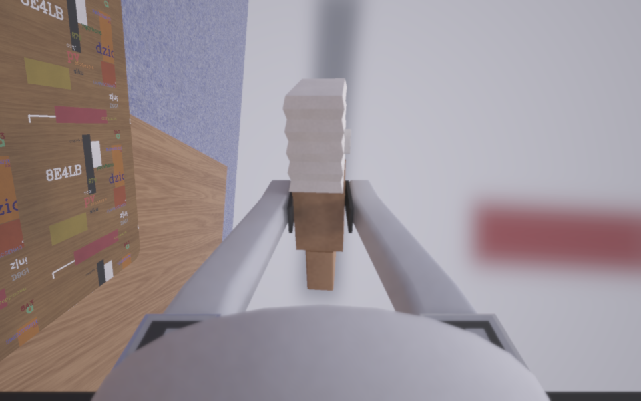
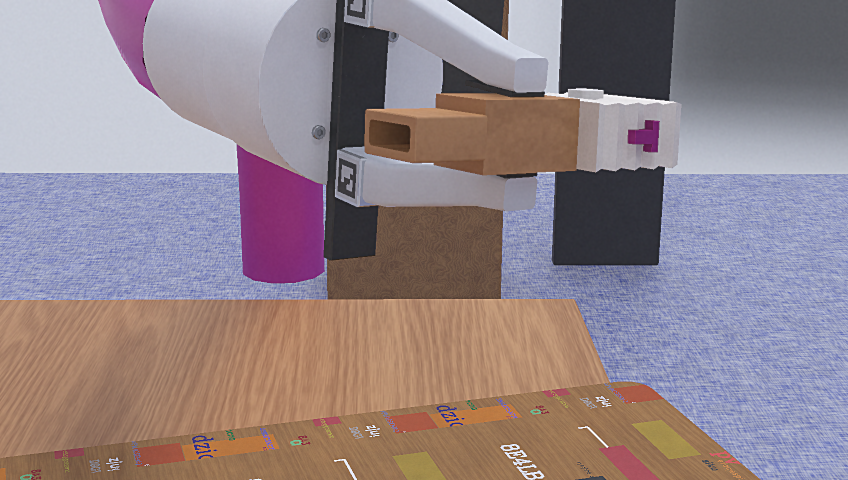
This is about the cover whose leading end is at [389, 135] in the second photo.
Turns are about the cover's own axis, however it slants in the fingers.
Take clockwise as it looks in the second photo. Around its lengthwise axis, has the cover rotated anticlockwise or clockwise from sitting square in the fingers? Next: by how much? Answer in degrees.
Anticlockwise, 5 degrees
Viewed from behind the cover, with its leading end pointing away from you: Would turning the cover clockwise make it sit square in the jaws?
No
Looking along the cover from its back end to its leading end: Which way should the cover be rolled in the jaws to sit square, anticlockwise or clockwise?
Anticlockwise
